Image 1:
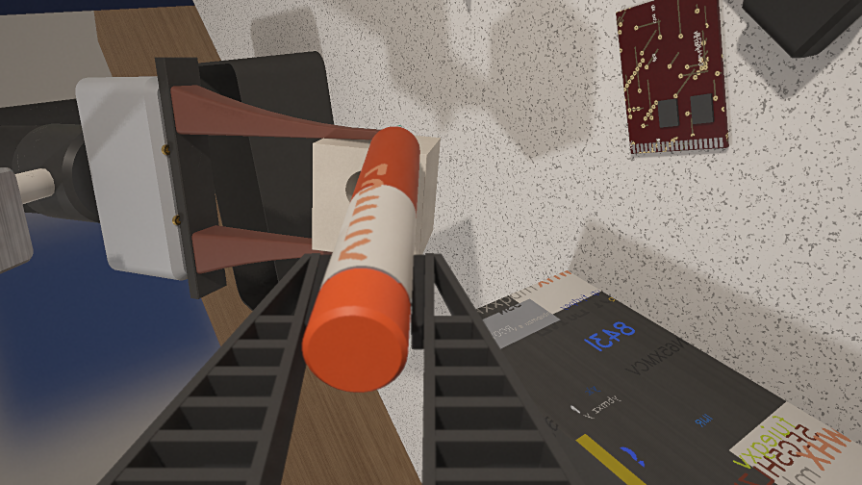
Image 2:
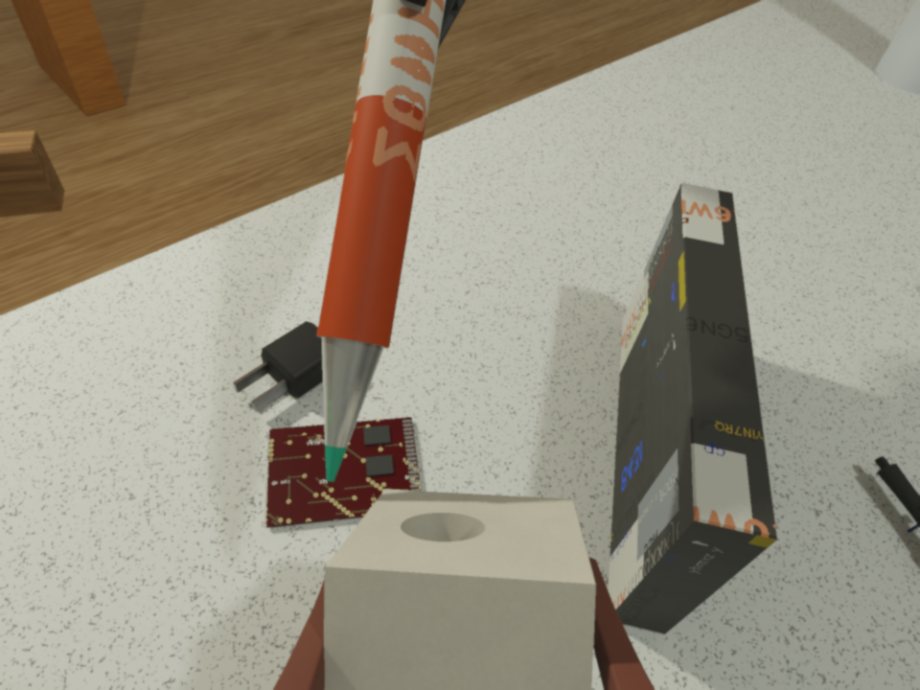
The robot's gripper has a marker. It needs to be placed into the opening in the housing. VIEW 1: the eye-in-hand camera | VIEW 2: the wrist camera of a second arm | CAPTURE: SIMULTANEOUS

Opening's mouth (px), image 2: [443, 526]
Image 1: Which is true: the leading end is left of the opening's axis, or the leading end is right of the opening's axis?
Right
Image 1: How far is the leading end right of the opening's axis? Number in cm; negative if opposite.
1.52
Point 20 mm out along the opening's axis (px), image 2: [445, 428]
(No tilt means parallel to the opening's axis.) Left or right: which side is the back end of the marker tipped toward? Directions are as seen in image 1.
Right
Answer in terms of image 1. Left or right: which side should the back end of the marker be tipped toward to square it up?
Left
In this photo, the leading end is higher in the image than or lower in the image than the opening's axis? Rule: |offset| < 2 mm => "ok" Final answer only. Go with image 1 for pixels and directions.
Higher
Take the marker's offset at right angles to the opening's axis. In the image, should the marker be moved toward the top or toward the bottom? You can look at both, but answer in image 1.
Bottom
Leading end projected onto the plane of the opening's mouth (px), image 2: [330, 499]
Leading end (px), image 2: [330, 480]
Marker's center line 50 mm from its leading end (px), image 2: [365, 266]
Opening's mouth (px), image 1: [366, 191]
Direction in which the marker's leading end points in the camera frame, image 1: [0.00, -0.44, 0.90]
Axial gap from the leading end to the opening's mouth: 0.44 cm
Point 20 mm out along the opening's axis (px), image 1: [353, 203]
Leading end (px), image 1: [399, 127]
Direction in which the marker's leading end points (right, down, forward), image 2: [-0.15, 0.99, -0.07]
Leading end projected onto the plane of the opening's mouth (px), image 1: [401, 125]
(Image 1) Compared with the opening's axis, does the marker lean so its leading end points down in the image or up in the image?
Up
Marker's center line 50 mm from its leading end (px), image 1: [391, 168]
